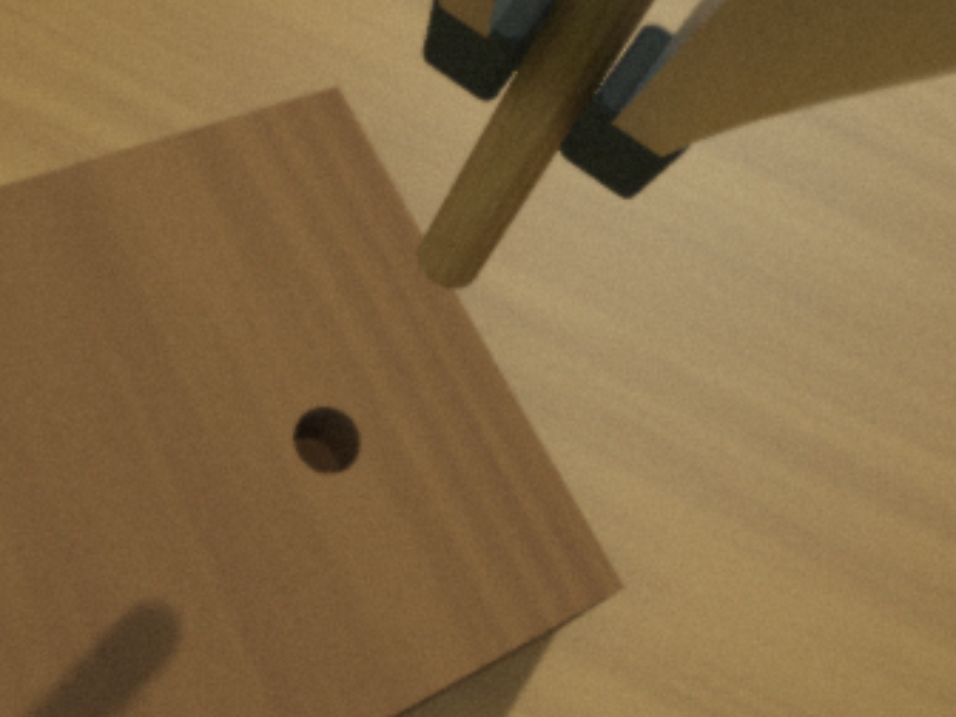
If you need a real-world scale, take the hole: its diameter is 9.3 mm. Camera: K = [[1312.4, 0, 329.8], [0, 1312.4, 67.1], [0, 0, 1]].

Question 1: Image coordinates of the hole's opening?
[327, 440]
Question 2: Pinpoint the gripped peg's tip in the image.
[448, 260]
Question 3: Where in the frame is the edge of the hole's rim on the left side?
[293, 437]
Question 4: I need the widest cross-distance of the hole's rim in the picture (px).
70 px
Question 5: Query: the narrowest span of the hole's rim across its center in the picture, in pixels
64 px
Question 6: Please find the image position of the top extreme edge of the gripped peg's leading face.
[445, 232]
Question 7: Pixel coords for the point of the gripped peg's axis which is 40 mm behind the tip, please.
[586, 29]
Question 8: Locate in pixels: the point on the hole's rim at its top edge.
[327, 406]
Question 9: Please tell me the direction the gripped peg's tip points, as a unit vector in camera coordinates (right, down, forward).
[-0.25, 0.63, 0.73]
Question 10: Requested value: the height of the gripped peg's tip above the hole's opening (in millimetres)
41 mm
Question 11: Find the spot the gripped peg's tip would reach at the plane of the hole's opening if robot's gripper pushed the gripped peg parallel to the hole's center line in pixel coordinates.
[357, 396]
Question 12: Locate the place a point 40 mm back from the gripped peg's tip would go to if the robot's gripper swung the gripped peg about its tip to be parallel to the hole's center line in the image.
[584, 55]
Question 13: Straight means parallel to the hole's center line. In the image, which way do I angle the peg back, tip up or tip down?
Tip up
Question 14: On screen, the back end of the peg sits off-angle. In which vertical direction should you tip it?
Down
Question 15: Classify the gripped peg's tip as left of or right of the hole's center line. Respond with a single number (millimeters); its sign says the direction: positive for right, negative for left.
+4
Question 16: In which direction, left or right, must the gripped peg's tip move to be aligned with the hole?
Left
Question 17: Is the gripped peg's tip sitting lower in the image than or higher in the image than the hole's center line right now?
Higher
